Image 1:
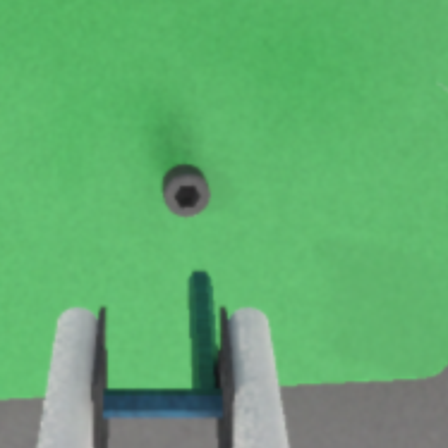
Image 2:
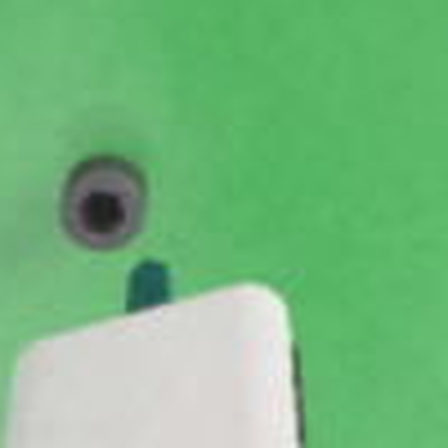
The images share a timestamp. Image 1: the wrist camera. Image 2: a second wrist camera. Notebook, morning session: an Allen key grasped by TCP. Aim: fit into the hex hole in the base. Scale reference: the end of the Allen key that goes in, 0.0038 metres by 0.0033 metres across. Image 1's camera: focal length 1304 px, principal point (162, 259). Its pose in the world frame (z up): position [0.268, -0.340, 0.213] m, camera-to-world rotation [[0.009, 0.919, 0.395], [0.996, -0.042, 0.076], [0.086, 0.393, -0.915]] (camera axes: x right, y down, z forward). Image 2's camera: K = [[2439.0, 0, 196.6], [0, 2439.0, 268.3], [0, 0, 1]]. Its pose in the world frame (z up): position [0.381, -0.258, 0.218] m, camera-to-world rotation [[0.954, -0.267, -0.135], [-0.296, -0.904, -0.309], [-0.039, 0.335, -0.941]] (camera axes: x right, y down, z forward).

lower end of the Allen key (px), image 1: (199, 279)
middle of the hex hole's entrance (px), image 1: (187, 196)
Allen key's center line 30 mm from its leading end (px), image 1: (205, 374)
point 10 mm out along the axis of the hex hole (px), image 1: (194, 218)
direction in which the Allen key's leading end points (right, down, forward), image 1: [0.00, -0.41, 0.91]
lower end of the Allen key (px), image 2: (150, 276)
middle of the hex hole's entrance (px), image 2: (102, 212)
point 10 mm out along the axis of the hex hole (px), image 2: (93, 249)
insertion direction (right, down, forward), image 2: [0.04, -0.33, 0.94]
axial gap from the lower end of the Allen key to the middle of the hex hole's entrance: 20.8 mm
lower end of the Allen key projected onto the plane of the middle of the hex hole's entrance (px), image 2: (164, 198)
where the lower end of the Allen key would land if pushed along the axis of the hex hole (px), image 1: (185, 228)
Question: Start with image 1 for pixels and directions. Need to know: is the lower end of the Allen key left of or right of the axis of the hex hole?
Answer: left
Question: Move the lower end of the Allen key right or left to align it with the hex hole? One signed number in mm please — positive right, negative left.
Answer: 1.7
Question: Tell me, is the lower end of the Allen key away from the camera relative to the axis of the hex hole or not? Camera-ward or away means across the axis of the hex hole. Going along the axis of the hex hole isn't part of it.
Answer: yes
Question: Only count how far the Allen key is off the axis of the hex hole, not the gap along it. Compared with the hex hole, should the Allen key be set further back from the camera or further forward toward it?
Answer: Further forward
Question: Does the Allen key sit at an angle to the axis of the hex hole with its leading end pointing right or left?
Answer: right
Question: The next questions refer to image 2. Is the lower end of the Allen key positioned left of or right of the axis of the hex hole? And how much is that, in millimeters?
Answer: right, 5.2 mm
